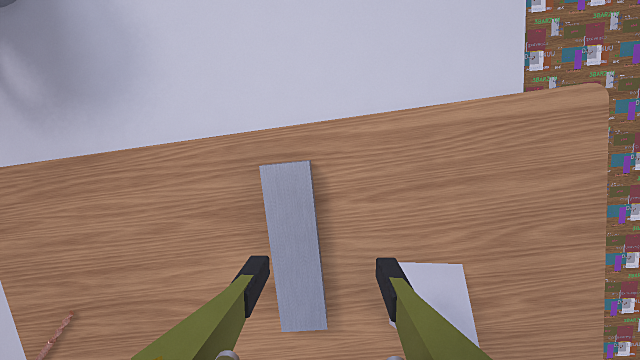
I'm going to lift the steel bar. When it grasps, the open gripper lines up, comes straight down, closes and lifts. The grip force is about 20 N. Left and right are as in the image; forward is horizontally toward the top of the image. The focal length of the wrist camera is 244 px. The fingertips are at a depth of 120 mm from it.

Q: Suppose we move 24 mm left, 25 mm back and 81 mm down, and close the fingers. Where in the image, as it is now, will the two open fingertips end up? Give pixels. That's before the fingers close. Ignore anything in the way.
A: (266, 246) and (327, 247)

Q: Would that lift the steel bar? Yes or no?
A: Yes

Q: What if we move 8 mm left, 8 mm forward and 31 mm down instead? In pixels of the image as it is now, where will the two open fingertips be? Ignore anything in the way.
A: (268, 227) and (352, 228)

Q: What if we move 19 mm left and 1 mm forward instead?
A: (232, 263) and (337, 265)

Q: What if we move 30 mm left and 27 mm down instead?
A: (232, 243) and (317, 244)

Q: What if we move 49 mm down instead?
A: (287, 231) and (362, 232)

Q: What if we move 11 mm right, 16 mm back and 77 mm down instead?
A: (307, 238) and (371, 239)

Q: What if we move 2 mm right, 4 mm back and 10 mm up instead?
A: (268, 284) and (382, 287)

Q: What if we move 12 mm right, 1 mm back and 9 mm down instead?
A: (296, 258) and (395, 260)
